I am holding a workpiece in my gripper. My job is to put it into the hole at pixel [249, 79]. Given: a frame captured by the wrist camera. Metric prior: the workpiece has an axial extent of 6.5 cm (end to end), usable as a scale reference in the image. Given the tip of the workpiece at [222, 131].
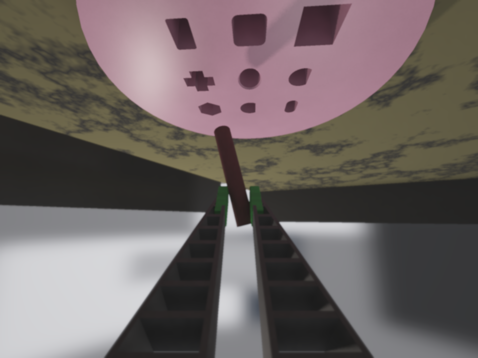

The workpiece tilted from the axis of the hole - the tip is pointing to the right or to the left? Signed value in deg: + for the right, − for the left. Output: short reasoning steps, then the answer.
Tip at [222, 131]
50 mm back along its center line: [239, 200]
If it were straight, that would be at [220, 203]
The difference has a component of 19.0 px to the right
At about 1.55 px/mm, that's 19.0 / 1.55 = 12.3 mm
Its rear end leans asin(12.3 / 50) = 14° that way, so its tip points to the left
So: -14
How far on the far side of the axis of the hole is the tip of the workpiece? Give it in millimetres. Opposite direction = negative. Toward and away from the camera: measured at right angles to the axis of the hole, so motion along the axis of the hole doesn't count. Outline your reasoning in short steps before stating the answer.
Tip at [222, 131], hole at [249, 79]
Gap along the axis ≈ 29.2 mm
Pushed straight in, it lands at [222, 93]
Its miss has a component of 14.2 px further from the camera
Scale that way ≈ 0.95 px/mm
Offset = 14.2 / 0.95 = 14.9 mm
So: 14.9
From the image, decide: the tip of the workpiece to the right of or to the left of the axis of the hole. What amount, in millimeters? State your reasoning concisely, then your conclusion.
Tip at [222, 131], hole at [249, 79]
Gap along the axis ≈ 29.2 mm
Pushed straight in, it lands at [222, 93]
Its miss has a component of 26.9 px to the left
Scale that way ≈ 1.45 px/mm
Offset = 26.9 / 1.45 = 18.6 mm
So: Left, 18.6 mm
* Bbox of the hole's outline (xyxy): [239, 69, 260, 88]
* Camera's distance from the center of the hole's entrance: 14.3 cm
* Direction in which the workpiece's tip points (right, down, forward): [-0.24, -0.95, 0.21]
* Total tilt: 14°
